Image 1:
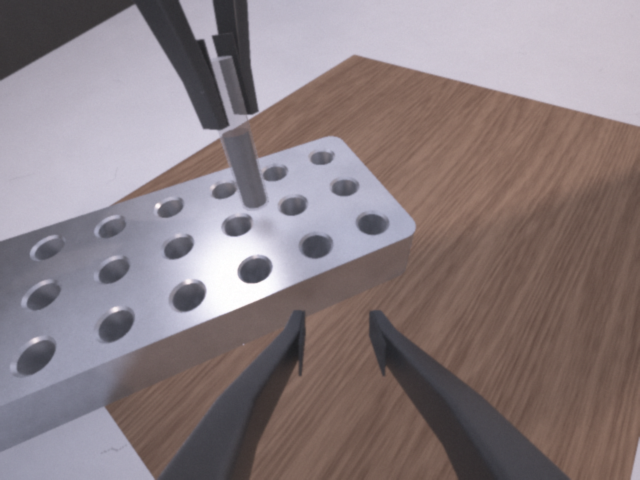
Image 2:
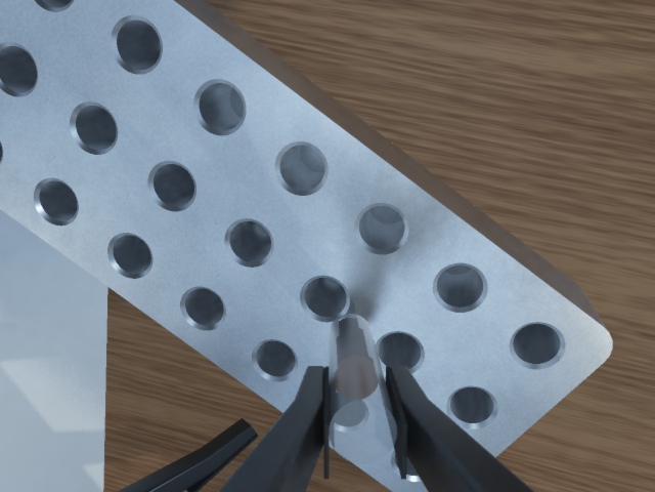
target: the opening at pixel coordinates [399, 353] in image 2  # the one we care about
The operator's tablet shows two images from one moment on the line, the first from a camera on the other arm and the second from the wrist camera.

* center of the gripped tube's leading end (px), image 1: x=256, y=204
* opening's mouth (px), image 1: x=292, y=204
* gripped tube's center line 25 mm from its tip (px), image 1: x=242, y=156
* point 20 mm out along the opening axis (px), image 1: x=287, y=174
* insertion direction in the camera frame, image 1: [0.07, 0.63, 0.77]
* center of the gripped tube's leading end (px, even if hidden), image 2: x=350, y=333
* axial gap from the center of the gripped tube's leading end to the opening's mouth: 8.8 mm
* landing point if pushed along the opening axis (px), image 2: x=353, y=321
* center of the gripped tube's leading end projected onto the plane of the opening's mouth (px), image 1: x=259, y=216
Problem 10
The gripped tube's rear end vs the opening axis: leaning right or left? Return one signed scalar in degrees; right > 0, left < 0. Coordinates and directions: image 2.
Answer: 8
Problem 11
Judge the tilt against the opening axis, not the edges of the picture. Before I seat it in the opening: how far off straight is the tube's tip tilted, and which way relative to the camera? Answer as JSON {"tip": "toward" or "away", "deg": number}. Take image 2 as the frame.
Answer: {"tip": "away", "deg": 12}
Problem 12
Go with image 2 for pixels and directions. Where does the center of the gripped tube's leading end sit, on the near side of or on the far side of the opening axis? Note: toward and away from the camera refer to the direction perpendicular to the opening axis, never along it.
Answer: near side
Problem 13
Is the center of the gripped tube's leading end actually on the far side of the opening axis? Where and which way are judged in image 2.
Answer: no
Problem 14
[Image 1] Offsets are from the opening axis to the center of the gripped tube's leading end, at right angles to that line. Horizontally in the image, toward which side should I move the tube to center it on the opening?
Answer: The right.
